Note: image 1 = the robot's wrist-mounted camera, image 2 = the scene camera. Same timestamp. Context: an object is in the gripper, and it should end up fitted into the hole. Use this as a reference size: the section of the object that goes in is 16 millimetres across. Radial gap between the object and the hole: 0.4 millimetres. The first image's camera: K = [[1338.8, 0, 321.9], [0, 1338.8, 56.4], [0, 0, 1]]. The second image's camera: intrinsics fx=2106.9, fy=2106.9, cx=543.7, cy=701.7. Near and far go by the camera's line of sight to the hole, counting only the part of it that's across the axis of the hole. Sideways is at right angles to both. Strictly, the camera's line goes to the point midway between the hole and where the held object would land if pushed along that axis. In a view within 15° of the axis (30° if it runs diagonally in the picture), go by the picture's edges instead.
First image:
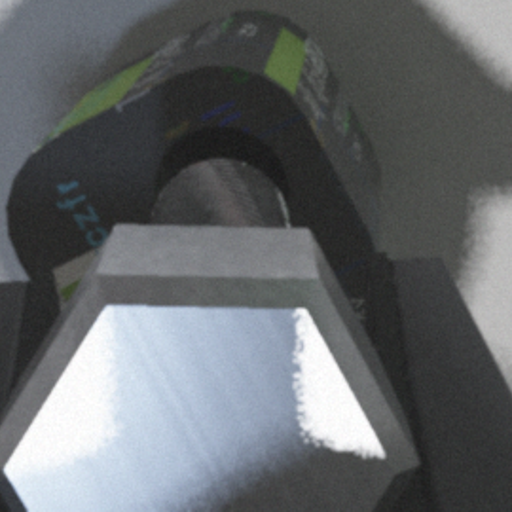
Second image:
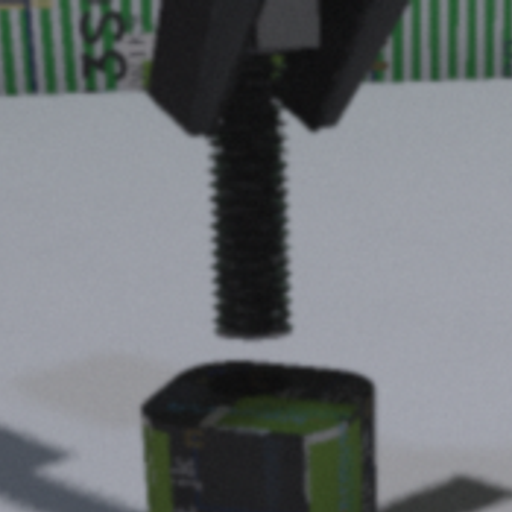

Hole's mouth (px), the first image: (221,192)
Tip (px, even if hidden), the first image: (220,223)
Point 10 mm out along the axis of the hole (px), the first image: (210,219)
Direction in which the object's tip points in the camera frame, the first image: [-0.06, -0.11, 0.99]
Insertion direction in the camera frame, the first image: [0.05, -0.21, 0.98]
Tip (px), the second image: (253,334)
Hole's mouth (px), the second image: (249,383)
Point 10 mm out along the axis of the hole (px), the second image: (246,334)
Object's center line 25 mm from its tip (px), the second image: (249,202)
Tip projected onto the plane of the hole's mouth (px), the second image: (255,382)
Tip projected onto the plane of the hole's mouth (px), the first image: (230,197)
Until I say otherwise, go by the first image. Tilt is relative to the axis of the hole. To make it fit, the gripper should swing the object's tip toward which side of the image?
Right
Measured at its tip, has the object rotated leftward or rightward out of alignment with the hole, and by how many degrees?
Leftward, 4°
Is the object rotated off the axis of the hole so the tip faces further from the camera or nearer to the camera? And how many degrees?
Further, 7°
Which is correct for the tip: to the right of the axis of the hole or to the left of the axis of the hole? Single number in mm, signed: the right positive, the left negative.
1.3
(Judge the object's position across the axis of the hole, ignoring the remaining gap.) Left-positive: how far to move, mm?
1.3 mm
